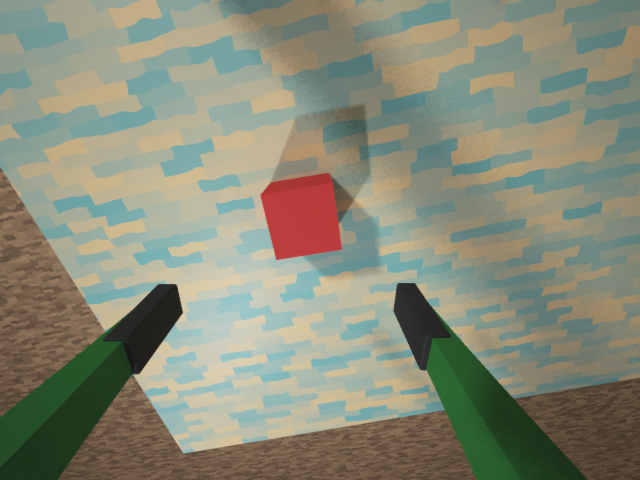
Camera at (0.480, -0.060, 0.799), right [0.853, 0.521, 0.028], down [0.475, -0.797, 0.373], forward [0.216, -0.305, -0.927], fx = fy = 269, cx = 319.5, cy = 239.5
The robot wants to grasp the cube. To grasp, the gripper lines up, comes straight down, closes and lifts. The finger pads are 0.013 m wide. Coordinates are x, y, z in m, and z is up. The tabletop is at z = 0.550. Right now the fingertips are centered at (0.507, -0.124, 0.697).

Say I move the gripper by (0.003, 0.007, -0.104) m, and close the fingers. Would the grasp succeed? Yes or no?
Yes

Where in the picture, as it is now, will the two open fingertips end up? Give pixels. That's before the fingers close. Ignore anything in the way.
(247, 218) and (366, 218)
